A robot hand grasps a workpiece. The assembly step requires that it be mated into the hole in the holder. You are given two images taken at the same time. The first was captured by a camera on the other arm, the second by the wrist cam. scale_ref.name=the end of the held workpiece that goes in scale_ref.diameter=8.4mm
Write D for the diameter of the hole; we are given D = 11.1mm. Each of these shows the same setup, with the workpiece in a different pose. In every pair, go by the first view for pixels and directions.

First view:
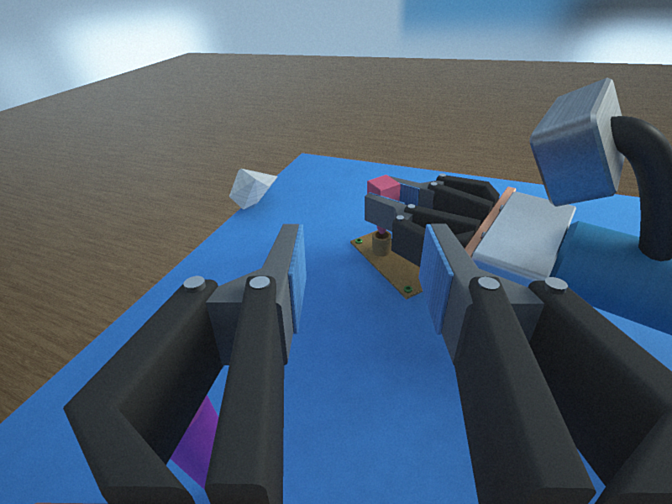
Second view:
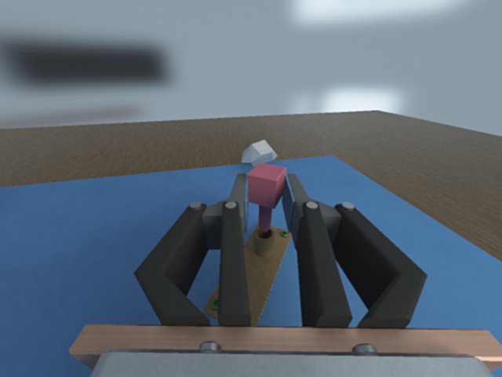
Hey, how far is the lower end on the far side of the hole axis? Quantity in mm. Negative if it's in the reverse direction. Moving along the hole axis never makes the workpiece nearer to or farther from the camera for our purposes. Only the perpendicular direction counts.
0.0
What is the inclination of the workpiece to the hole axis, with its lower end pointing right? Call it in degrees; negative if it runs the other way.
0
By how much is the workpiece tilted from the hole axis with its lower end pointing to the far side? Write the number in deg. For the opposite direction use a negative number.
0
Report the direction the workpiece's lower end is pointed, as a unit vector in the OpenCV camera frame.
[0.06, 0.77, 0.64]

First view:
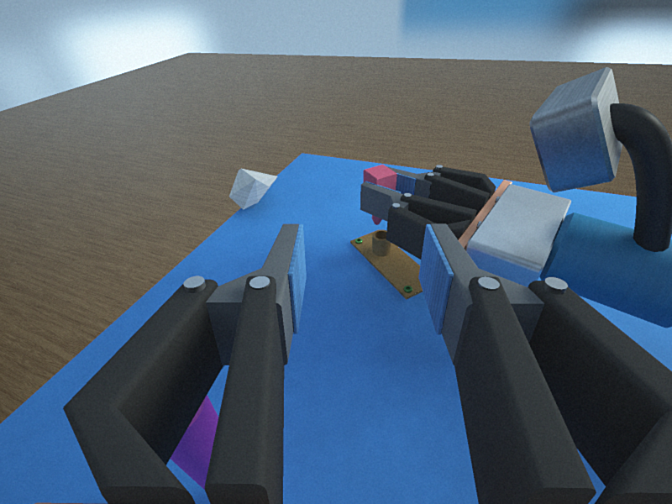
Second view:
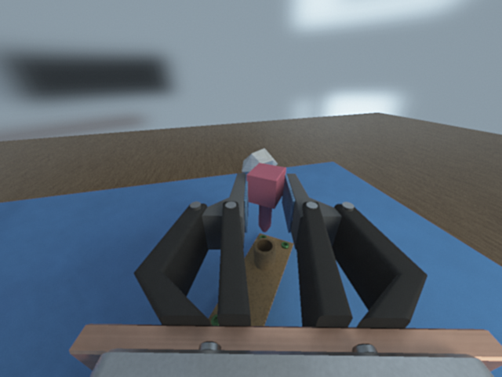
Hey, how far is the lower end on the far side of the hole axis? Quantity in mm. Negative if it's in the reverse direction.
2.5
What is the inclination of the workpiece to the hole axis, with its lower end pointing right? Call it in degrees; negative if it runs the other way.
-2
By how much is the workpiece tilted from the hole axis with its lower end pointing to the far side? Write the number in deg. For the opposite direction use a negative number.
-1
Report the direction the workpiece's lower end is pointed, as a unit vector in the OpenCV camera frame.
[0.02, 0.77, 0.64]

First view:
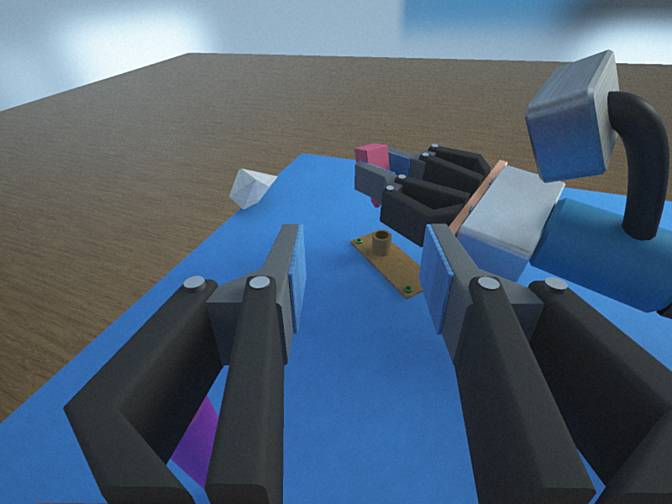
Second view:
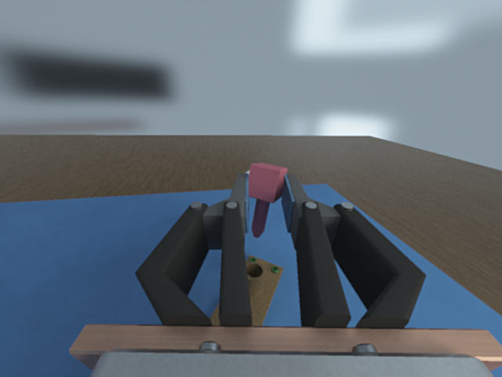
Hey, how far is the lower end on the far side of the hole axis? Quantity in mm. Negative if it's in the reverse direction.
2.3
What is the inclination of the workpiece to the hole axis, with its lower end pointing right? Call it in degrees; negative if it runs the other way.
7
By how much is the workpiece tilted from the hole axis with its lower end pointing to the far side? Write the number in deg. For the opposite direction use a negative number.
-12
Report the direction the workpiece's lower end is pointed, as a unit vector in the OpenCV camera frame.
[0.16, 0.88, 0.45]
